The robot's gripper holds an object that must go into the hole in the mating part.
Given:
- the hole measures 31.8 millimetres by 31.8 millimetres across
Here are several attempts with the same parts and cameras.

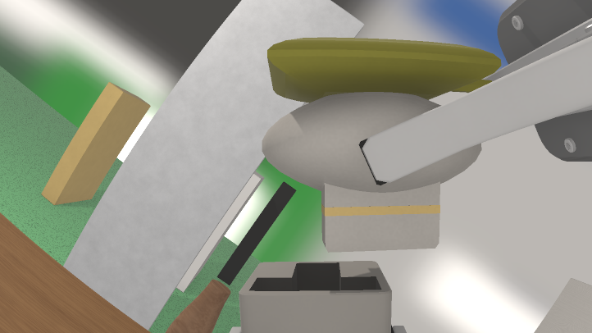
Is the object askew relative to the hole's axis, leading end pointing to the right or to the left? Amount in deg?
0°
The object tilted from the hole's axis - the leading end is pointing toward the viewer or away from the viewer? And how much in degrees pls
away, 1°
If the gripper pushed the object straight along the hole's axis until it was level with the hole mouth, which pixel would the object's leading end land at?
(372, 274)
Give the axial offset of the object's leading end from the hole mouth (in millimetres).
9.3 mm

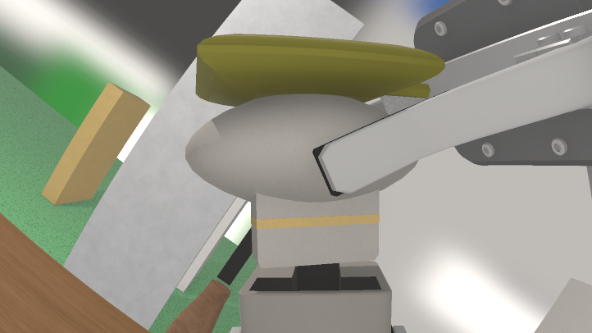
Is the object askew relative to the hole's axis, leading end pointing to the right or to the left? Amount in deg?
0°
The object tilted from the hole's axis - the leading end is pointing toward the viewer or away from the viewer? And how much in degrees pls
0°
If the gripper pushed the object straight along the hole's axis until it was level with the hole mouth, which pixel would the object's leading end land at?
(305, 282)
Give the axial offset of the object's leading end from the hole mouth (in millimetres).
7.5 mm

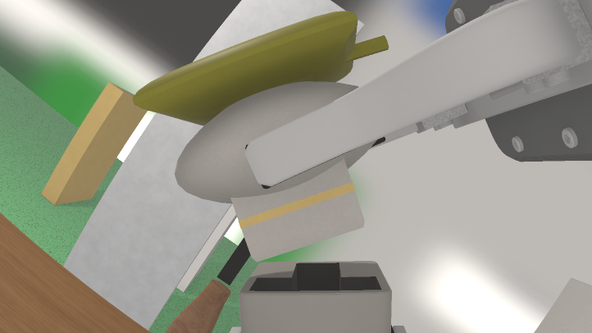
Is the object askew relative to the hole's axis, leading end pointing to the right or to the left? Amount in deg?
right, 18°
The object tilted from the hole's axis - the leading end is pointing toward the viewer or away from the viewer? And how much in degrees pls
toward, 1°
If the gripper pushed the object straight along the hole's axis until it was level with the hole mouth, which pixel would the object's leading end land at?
(313, 277)
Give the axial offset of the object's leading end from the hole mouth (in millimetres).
11.0 mm

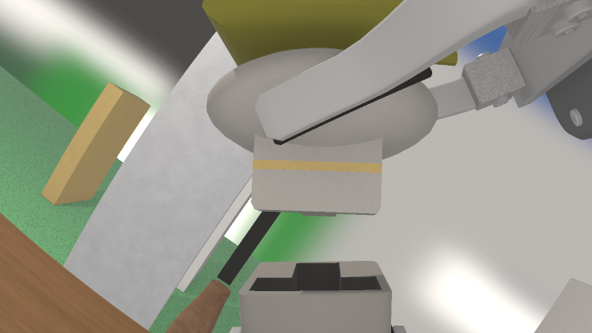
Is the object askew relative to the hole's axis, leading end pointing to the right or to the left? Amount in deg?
left, 3°
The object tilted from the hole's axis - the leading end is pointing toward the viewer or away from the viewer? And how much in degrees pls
toward, 8°
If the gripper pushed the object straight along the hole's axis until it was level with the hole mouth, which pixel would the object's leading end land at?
(319, 284)
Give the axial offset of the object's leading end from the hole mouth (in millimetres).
17.6 mm

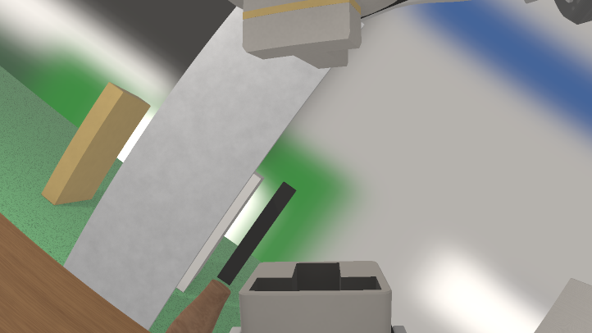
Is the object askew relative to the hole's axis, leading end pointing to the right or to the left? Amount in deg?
0°
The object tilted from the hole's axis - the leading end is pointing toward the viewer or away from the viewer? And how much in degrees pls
0°
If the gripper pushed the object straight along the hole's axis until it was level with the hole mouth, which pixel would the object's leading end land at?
(318, 276)
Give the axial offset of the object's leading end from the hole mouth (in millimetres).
58.3 mm

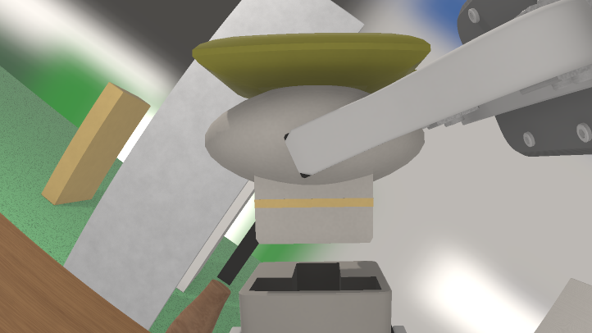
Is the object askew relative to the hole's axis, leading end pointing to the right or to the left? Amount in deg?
0°
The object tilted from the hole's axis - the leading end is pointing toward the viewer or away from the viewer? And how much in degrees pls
0°
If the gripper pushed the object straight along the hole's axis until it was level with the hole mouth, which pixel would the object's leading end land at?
(316, 275)
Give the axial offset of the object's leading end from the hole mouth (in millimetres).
10.9 mm

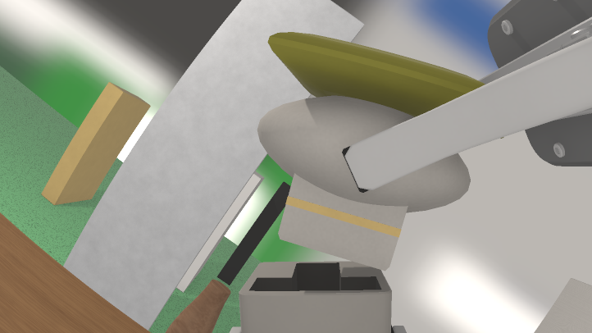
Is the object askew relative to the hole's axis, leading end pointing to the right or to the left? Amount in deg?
left, 16°
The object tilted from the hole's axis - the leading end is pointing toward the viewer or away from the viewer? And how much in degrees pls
away, 1°
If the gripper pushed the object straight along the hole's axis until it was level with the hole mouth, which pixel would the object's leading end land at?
(337, 274)
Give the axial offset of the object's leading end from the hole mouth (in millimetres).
7.7 mm

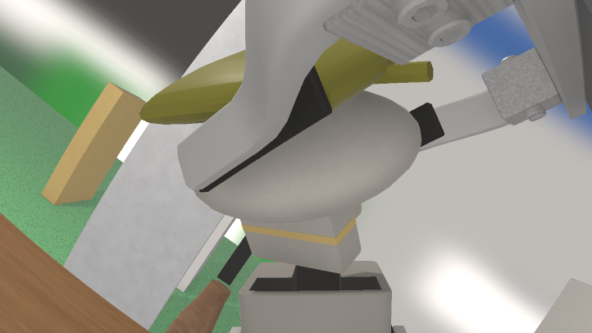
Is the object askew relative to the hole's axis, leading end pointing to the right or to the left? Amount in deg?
right, 12°
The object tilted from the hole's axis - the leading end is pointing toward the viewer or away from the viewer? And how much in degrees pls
away, 23°
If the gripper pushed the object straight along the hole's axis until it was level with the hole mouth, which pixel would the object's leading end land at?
(324, 274)
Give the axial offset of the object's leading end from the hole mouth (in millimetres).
10.6 mm
